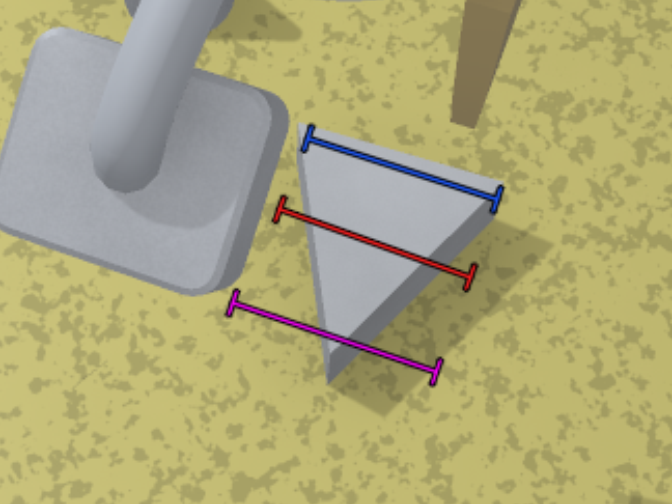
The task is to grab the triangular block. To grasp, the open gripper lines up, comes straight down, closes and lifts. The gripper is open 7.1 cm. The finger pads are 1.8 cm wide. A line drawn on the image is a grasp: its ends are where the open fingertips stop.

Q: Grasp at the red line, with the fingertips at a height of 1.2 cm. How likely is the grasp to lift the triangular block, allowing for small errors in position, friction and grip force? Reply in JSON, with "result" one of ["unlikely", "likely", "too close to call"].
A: {"result": "likely"}
